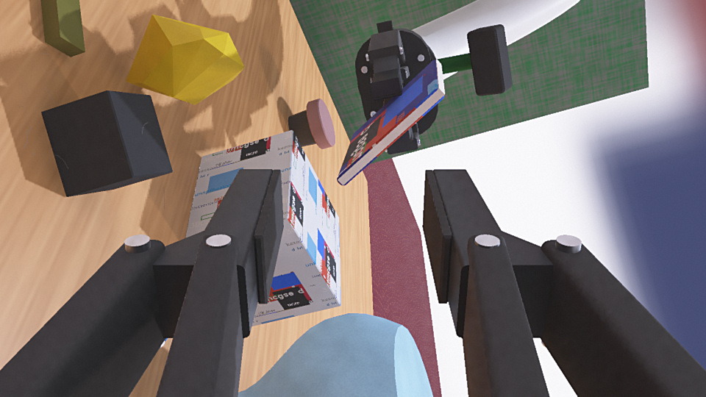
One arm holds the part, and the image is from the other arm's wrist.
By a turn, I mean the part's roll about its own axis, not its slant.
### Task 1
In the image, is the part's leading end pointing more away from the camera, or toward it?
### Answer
toward
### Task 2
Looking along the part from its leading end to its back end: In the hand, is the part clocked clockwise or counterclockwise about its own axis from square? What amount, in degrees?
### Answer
counterclockwise, 32°
